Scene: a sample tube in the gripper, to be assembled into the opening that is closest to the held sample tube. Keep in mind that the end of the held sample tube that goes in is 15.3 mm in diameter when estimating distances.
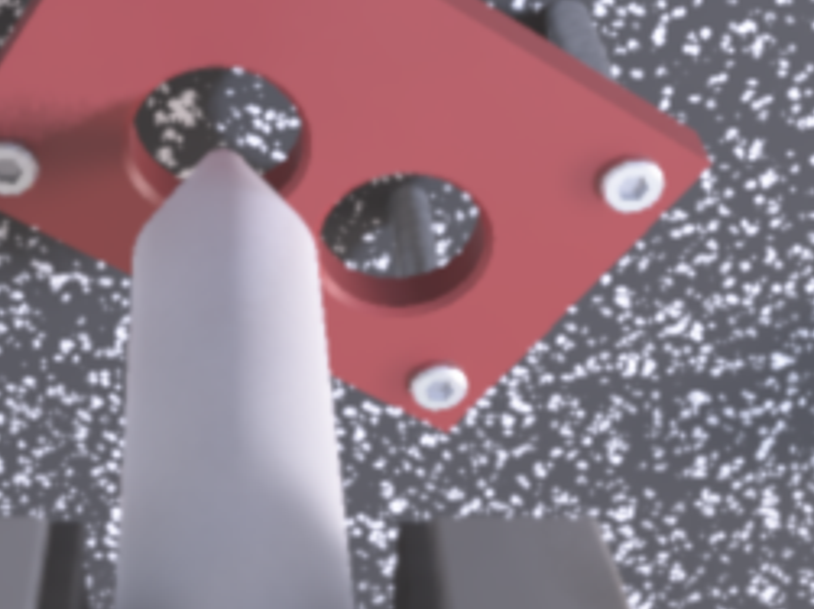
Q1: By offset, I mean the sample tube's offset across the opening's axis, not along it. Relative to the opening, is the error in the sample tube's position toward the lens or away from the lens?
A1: Toward the lens
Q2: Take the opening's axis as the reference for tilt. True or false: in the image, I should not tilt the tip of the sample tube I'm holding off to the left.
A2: True
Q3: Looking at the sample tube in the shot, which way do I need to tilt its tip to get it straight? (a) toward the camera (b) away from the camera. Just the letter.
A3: b
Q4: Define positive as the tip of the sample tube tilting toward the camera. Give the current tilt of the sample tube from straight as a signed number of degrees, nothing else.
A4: 2
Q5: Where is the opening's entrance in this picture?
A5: (216, 146)
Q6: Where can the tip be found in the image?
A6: (222, 166)
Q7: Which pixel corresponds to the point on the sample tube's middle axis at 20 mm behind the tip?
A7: (226, 311)
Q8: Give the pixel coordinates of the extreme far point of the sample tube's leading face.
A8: (221, 183)
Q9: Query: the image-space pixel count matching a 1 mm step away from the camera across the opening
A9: 8.9
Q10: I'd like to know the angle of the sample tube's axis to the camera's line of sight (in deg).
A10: 36°
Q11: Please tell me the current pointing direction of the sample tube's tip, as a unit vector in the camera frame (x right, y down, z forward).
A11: [-0.03, -0.58, 0.81]
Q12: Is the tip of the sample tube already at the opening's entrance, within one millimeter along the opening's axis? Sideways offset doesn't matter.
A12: No
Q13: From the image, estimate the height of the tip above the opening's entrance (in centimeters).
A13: 0.44 cm
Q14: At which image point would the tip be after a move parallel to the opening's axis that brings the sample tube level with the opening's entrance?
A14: (222, 141)
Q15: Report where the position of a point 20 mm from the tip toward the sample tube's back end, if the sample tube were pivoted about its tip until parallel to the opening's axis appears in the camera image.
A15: (219, 304)
